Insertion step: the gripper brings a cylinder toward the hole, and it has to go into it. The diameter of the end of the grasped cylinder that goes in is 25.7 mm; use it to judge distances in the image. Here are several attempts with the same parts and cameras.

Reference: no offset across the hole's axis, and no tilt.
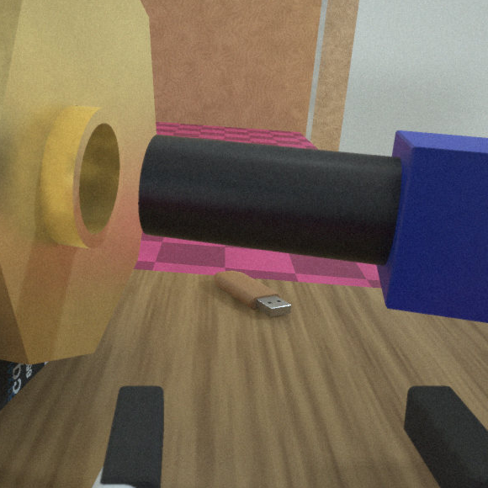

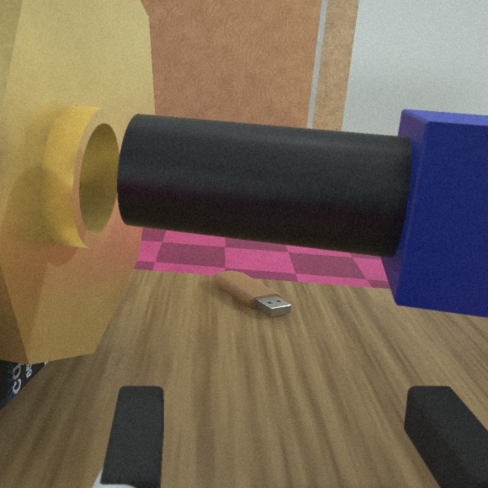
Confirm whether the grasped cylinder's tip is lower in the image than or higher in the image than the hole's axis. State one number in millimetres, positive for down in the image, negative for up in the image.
-3.1

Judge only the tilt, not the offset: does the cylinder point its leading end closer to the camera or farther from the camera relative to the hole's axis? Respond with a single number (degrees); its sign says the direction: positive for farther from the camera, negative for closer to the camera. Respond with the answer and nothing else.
-1

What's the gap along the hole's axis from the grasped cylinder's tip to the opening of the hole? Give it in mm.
13.7 mm

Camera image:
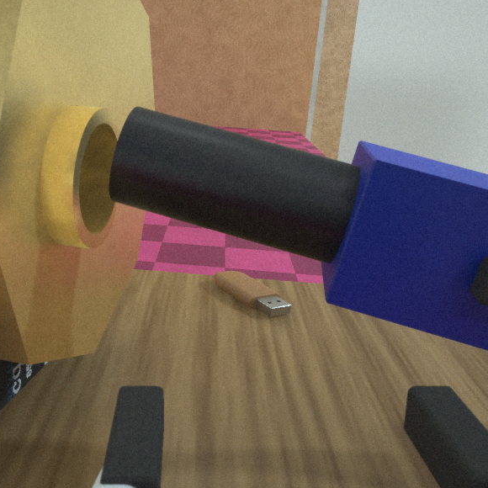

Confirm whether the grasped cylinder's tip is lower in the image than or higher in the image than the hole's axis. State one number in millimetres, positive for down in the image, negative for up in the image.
-7.1

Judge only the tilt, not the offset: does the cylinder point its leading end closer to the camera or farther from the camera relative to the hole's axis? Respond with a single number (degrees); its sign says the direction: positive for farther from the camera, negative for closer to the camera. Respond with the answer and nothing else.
-5

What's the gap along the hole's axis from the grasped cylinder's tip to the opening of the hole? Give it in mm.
5.0 mm

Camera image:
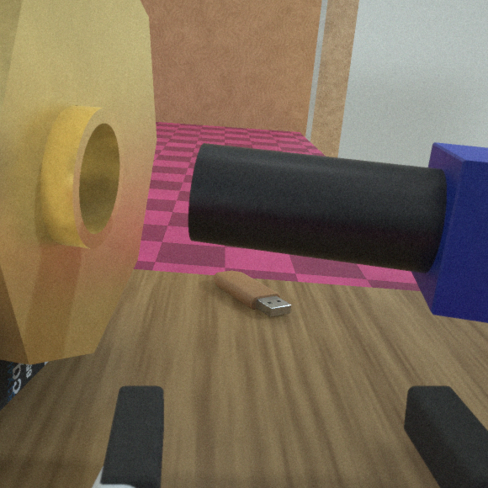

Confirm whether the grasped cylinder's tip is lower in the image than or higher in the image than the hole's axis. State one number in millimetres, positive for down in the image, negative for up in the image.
0.6

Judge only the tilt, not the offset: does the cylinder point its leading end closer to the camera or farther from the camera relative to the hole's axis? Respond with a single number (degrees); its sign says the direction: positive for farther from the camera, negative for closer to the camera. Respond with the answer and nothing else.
-2

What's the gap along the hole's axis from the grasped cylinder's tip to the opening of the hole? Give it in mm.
25.0 mm

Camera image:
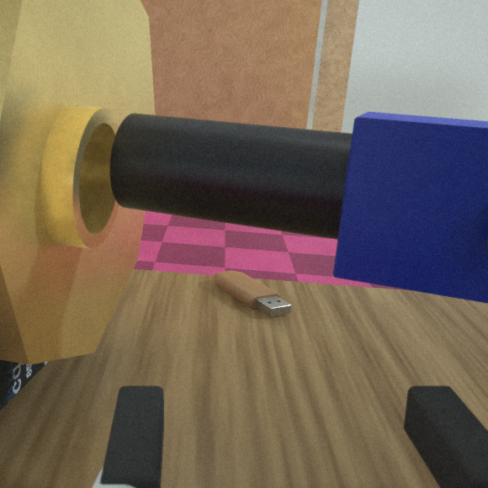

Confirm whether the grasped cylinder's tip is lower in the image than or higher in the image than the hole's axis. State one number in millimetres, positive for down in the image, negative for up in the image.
-5.6

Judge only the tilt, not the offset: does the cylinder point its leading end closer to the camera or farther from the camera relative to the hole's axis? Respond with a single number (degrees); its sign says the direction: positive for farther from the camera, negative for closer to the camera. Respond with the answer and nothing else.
7

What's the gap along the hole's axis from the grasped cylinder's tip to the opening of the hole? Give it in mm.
4.9 mm
